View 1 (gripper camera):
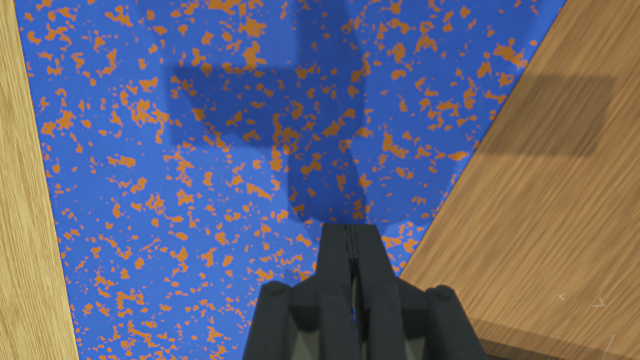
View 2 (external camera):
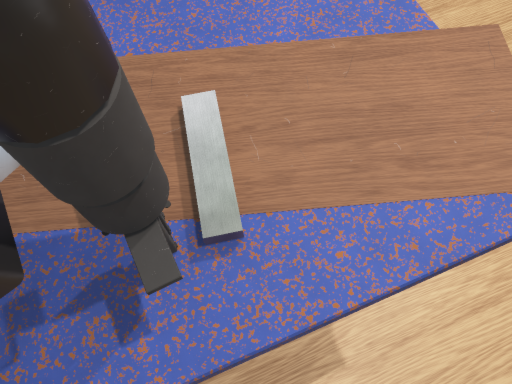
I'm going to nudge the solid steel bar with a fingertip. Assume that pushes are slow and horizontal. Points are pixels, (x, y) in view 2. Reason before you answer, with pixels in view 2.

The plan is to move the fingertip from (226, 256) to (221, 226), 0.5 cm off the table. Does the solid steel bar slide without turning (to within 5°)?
Center of mass: (210, 162)
Looking along the push, its line passes 0.1 cm left of the center of mass.
That leaves almost no lever to turn it.
Answer: Yes.
